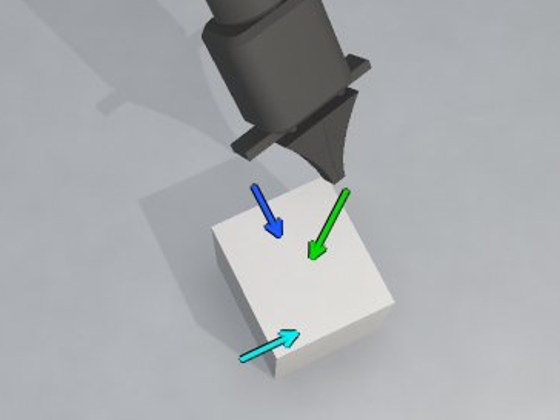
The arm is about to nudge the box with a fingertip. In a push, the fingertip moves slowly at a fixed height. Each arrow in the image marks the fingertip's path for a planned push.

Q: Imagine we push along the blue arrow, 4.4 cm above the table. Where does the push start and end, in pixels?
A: From (254, 186) to (278, 234)

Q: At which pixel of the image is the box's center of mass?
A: (299, 281)

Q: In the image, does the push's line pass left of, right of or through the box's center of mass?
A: Through it

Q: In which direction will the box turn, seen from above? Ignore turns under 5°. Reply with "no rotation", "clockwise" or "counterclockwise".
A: no rotation
